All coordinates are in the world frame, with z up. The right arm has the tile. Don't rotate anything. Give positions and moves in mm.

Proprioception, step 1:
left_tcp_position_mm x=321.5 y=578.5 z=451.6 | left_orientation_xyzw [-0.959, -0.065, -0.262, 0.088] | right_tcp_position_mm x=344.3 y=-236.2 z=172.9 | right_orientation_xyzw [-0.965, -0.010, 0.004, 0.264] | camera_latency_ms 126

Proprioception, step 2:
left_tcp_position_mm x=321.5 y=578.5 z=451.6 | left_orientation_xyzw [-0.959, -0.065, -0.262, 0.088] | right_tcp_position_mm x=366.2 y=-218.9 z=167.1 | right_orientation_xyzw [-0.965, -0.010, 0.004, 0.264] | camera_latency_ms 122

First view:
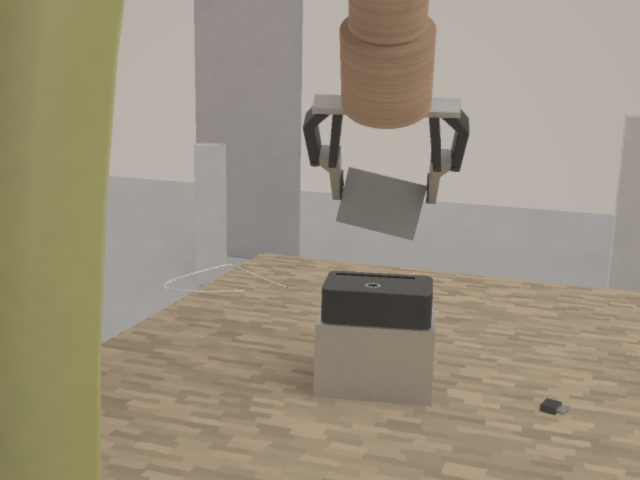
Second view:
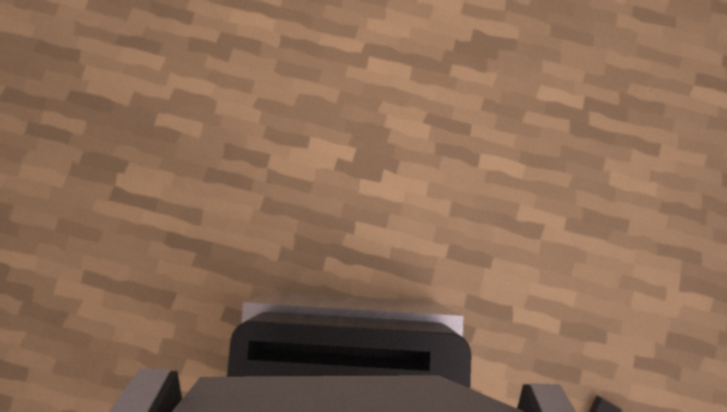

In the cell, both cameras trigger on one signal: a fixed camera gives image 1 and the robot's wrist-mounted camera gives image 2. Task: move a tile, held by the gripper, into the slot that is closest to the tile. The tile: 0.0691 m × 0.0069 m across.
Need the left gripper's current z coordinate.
451.6
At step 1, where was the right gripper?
x=344.3 y=-236.2 z=172.9
